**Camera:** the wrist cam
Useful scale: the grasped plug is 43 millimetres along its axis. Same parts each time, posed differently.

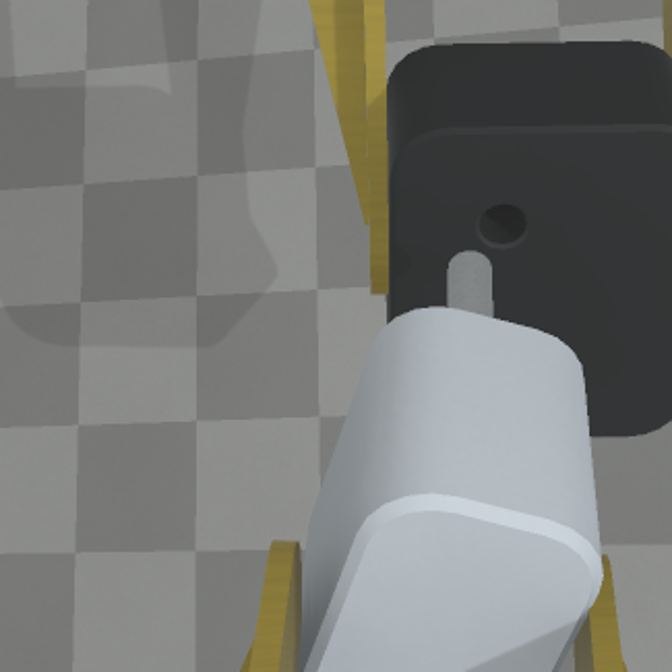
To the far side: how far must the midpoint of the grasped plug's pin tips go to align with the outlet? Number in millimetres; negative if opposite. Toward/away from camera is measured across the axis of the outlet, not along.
3.2
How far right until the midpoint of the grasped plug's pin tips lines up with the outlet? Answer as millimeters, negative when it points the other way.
6.6
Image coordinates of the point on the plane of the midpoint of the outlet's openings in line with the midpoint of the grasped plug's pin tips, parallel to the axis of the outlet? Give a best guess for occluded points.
(437, 281)

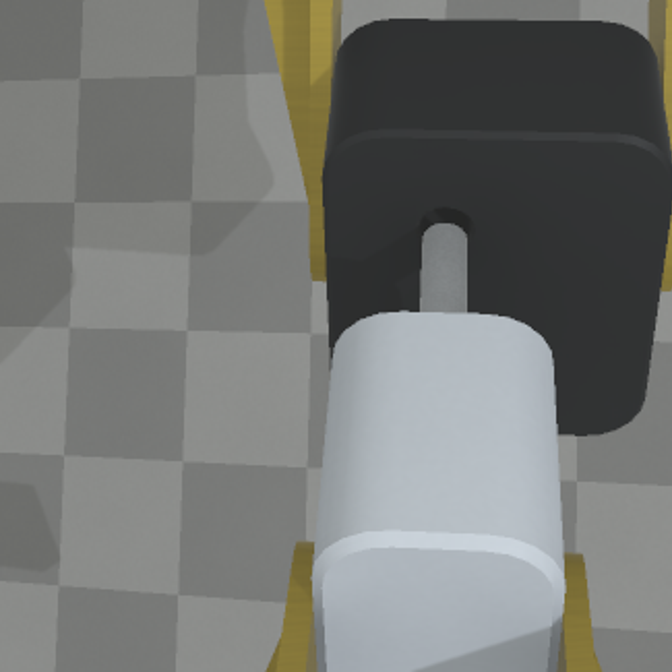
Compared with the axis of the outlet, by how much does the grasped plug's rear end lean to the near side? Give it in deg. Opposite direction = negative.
0.0
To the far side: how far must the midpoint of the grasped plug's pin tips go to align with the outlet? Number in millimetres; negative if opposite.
-0.3
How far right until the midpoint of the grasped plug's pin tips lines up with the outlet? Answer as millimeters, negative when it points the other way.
0.0
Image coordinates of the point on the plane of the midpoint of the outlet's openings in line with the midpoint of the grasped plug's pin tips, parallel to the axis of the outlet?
(443, 301)

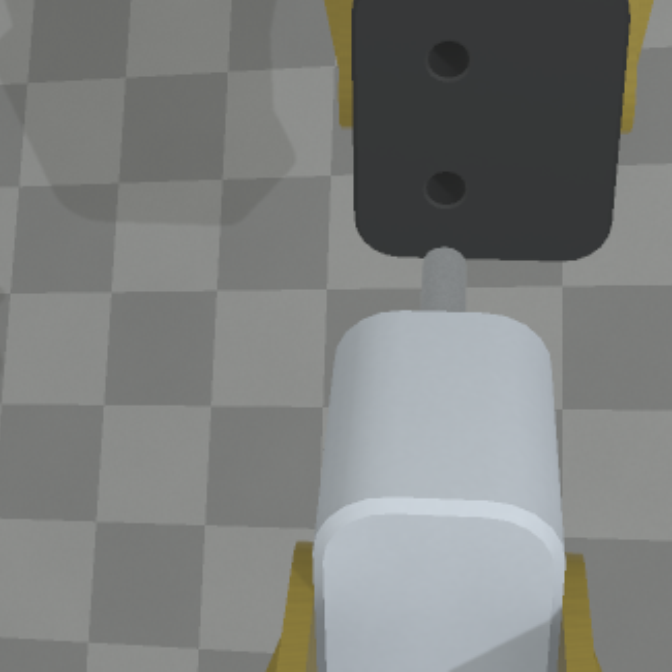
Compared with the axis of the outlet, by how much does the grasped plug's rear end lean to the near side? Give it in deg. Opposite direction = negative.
0.0
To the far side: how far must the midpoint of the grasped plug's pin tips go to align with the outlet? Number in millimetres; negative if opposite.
0.0
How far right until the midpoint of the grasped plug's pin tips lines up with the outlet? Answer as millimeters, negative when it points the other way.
0.0
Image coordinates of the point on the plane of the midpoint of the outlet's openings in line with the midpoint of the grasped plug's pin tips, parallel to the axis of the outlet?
(447, 127)

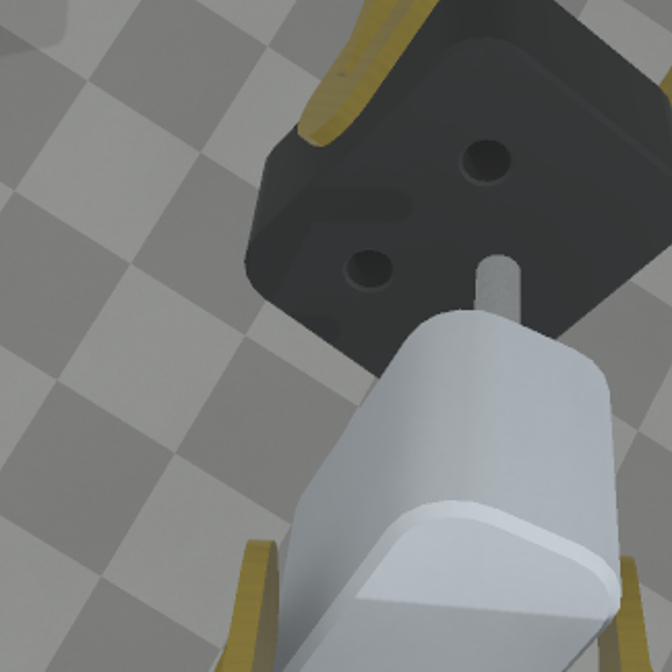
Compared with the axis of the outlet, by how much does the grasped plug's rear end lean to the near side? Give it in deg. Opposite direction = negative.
-0.7
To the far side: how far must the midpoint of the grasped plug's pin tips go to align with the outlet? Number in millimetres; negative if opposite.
-6.9
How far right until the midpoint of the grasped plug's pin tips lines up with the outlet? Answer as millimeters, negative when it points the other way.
-3.3
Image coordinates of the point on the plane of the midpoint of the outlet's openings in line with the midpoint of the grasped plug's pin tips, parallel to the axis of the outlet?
(455, 271)

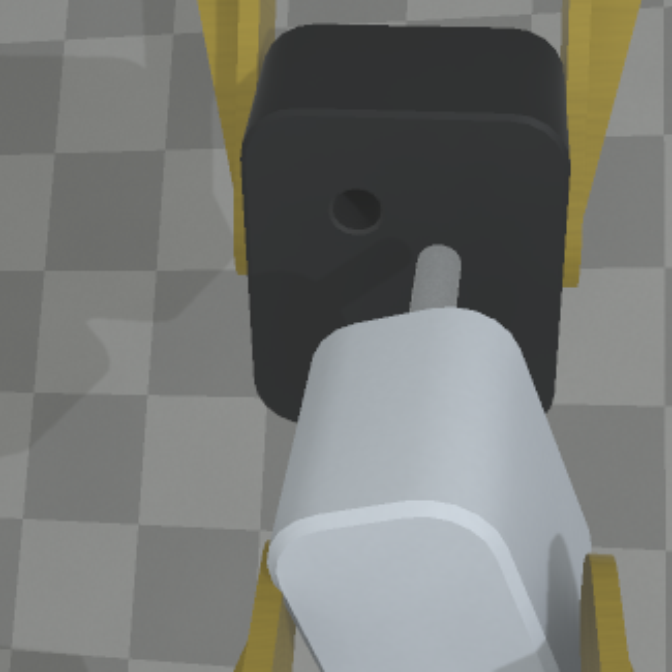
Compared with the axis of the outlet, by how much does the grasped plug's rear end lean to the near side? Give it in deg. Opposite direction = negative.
-1.3
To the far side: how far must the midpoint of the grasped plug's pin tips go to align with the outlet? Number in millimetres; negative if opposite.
0.3
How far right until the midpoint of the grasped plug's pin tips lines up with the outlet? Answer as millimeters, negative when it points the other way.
-12.0
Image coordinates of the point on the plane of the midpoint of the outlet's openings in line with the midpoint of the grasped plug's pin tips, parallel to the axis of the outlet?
(469, 291)

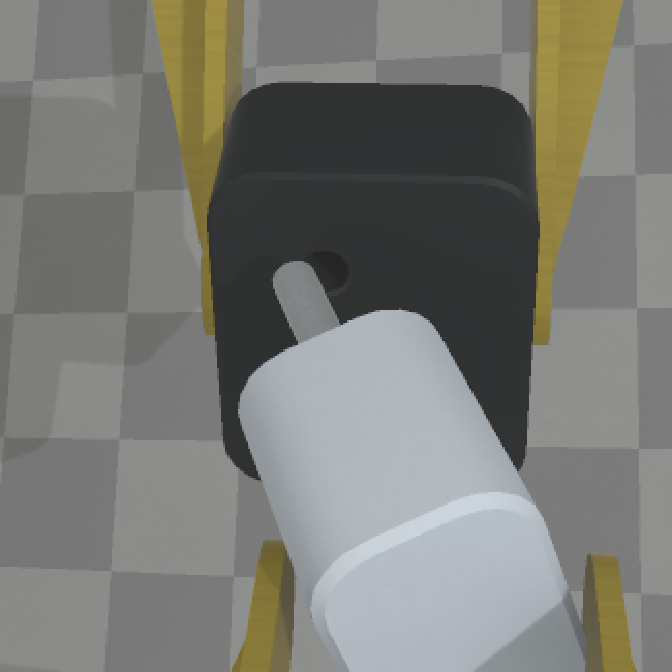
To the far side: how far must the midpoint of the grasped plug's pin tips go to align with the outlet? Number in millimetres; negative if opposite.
3.7
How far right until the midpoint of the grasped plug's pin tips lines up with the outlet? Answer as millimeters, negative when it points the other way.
0.6
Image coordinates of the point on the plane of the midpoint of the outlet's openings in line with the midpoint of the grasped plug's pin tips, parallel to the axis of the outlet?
(324, 317)

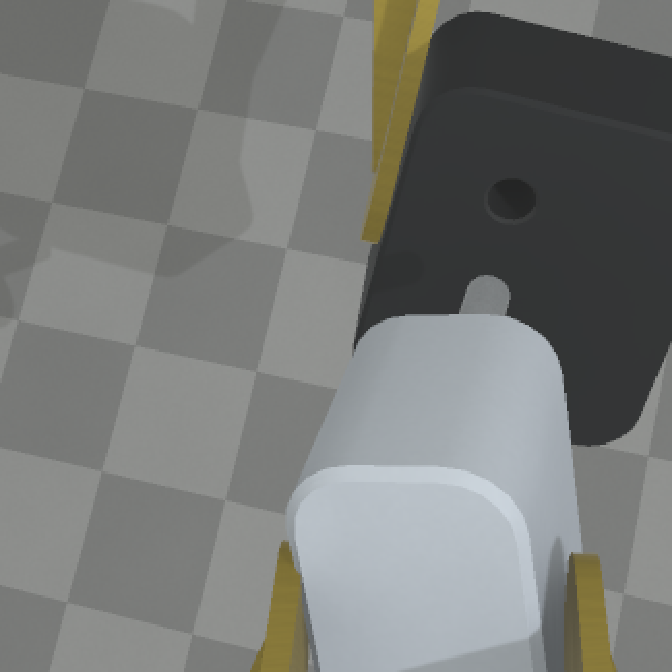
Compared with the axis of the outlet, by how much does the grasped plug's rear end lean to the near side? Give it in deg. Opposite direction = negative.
4.8
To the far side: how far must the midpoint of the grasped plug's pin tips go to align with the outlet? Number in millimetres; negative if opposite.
-4.6
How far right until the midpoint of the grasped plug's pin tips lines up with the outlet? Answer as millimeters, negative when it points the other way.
-1.7
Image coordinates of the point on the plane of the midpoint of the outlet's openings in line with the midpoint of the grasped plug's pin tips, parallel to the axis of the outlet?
(502, 307)

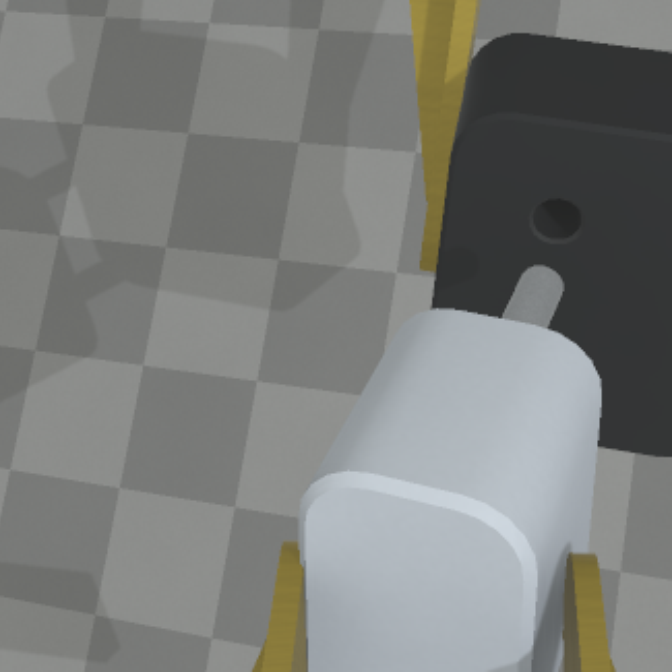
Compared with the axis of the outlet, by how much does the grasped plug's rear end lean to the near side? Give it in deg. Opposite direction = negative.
1.4
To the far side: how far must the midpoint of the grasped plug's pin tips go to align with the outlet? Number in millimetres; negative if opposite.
0.0
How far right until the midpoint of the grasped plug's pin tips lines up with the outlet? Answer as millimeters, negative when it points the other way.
0.0
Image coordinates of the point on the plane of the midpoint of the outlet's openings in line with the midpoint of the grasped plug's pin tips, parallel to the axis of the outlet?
(544, 293)
